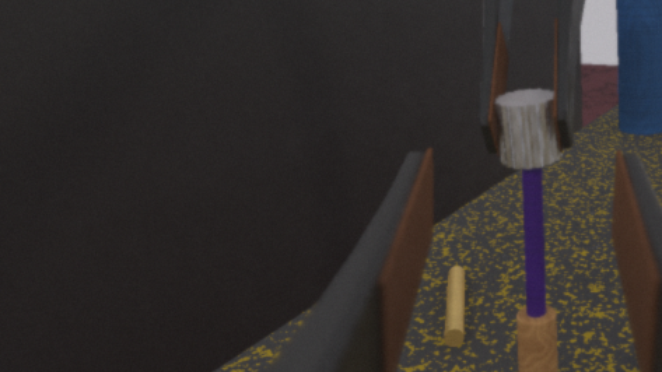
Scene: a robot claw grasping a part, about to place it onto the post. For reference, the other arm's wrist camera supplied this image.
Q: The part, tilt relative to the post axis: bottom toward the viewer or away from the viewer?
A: Away

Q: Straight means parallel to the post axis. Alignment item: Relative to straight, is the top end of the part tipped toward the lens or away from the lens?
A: The top end is tipped 3° toward the lens.

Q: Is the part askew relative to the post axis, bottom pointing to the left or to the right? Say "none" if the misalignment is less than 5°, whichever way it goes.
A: none

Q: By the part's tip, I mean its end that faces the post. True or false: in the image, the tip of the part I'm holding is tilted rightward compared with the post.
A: True

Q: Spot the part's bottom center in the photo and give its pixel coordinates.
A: [531, 157]

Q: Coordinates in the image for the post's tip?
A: [531, 169]

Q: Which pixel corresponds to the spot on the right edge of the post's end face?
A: [542, 169]

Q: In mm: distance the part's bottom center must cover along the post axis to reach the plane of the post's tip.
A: 4 mm

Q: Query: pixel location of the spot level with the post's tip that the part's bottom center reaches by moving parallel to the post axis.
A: [531, 169]
